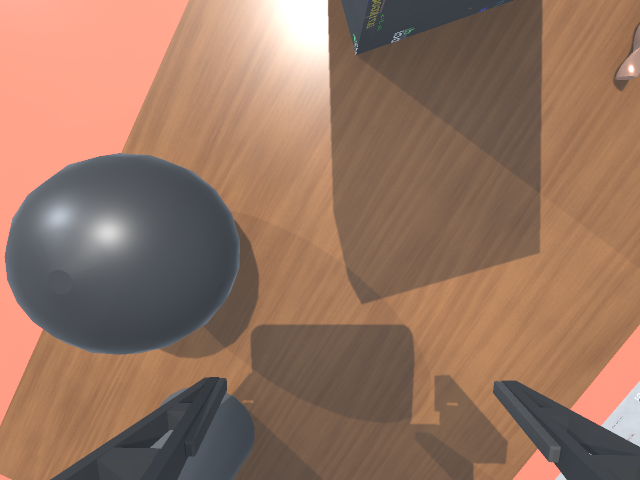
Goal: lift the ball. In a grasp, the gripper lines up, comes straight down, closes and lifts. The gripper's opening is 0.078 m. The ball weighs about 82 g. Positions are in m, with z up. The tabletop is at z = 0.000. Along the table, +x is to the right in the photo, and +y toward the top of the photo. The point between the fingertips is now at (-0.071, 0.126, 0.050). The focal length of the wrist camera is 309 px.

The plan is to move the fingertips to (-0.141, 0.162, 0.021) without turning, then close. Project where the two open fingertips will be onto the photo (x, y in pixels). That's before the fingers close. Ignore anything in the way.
(58, 244) and (268, 245)

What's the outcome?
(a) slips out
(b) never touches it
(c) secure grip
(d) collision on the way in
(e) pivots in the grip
c
